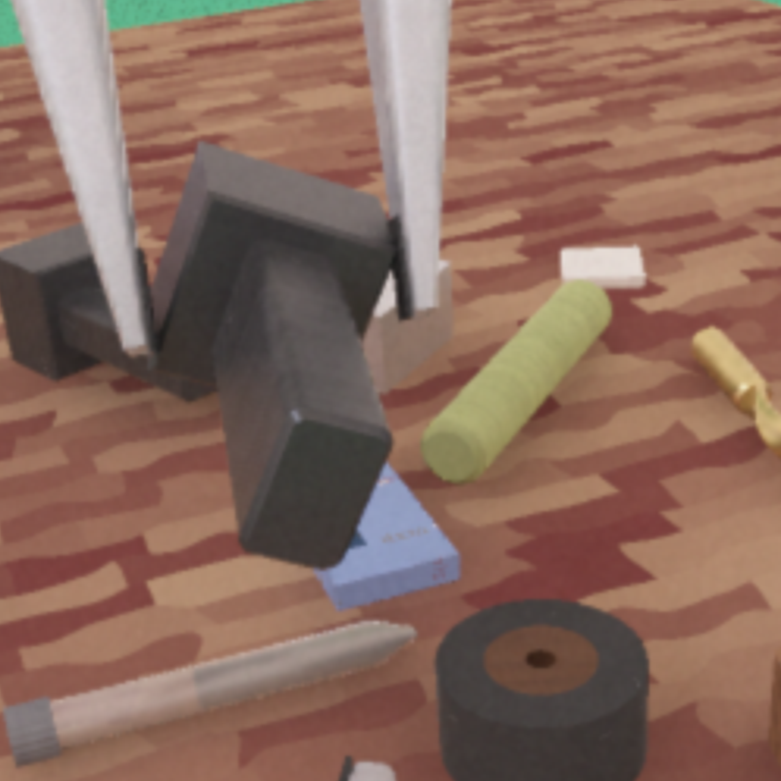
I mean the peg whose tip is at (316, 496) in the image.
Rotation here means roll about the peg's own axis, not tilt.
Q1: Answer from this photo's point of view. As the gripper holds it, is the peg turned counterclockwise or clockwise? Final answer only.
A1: Clockwise

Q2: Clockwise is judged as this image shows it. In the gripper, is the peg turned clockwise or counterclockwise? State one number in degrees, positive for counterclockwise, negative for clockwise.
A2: -25.0

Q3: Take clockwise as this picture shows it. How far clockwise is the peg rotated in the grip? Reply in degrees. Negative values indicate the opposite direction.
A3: 25.0

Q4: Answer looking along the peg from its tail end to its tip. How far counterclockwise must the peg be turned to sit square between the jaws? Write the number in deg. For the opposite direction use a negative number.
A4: -25.0
